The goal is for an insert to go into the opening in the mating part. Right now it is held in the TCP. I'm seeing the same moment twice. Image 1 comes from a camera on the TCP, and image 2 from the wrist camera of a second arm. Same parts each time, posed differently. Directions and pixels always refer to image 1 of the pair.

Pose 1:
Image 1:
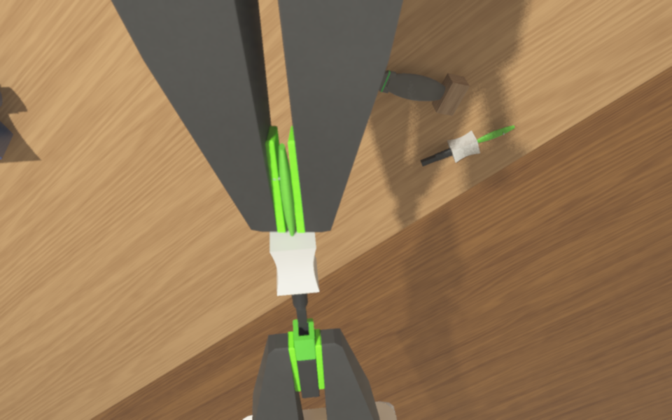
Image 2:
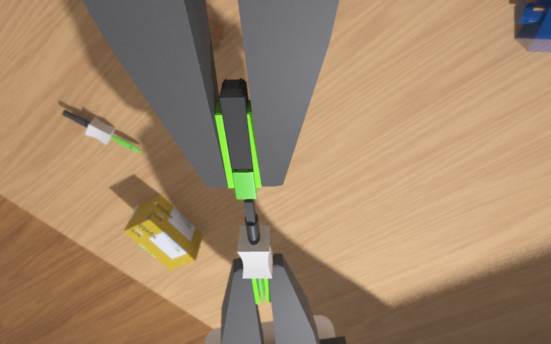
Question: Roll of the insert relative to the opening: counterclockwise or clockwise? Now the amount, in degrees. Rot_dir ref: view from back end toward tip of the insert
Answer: 0.0°

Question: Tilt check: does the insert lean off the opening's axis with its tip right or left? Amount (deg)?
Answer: 0.1° right

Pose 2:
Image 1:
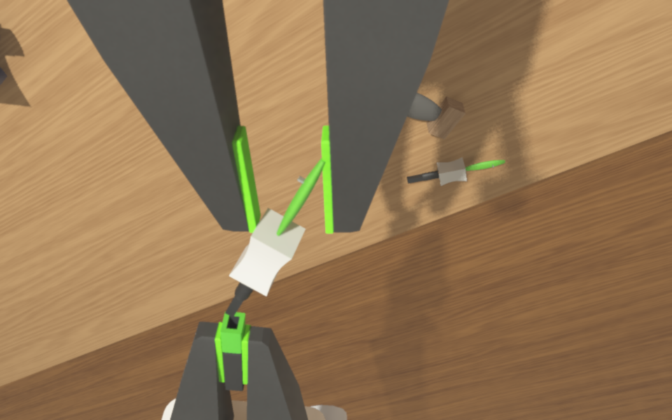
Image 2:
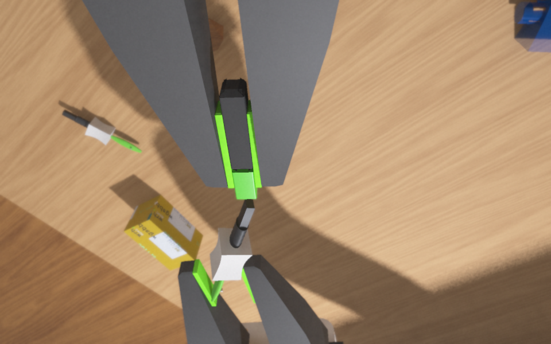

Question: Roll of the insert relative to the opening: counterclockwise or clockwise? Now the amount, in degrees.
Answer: 13.3° clockwise

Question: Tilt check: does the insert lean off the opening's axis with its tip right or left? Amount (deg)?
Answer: 19.3° left
